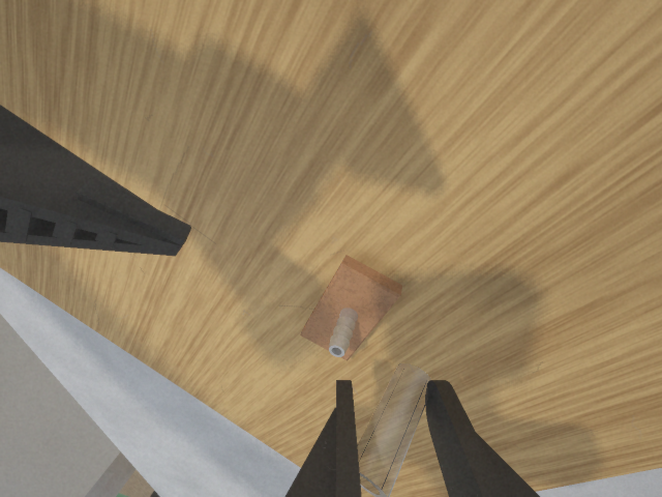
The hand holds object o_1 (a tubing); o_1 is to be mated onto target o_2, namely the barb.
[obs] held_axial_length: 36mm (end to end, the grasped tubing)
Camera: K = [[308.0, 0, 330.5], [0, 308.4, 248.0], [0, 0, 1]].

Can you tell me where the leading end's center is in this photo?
(414, 375)
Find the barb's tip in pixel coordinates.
(336, 351)
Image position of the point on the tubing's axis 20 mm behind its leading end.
(390, 428)
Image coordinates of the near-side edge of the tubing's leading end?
(417, 366)
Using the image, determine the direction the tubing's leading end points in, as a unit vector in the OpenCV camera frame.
[0.54, -0.56, 0.63]
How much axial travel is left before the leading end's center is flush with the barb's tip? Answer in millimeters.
3.8 mm
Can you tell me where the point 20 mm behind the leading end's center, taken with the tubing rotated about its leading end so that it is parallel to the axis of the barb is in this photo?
(411, 432)
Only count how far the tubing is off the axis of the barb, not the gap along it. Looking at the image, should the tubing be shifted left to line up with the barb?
Yes
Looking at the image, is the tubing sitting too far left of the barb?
No
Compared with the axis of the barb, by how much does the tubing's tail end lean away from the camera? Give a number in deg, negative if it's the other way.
10
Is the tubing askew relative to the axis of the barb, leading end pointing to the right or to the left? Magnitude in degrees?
16° right
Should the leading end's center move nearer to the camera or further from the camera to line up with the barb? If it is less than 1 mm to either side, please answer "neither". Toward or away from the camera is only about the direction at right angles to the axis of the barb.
further
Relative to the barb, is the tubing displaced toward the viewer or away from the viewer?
Toward the viewer
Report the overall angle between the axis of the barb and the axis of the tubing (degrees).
19
